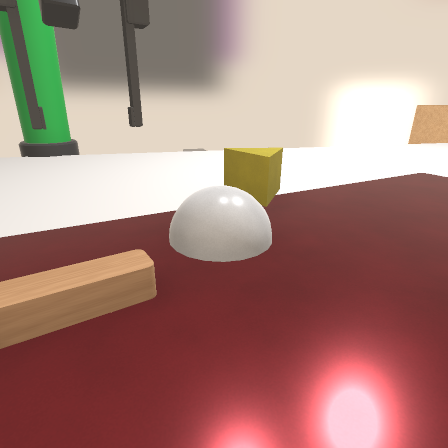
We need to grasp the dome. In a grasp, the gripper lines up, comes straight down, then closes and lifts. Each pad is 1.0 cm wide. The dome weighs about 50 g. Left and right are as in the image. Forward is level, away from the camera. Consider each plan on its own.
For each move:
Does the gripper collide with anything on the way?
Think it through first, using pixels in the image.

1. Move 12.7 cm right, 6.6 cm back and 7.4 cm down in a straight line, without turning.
Path of the gripper's tip: (91, 127) to (255, 250)
Height above the table: 6.4 cm to -0.9 cm
After 12.2 cm, a finger hits the dome at (171, 227).
Answer: Yes

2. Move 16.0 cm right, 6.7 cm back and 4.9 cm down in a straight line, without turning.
Path of the gripper's tip: (91, 127) to (309, 217)
Height above the table: 6.4 cm to 1.5 cm
After 12.7 cm, a finger hits the dome at (196, 194).
Answer: Yes
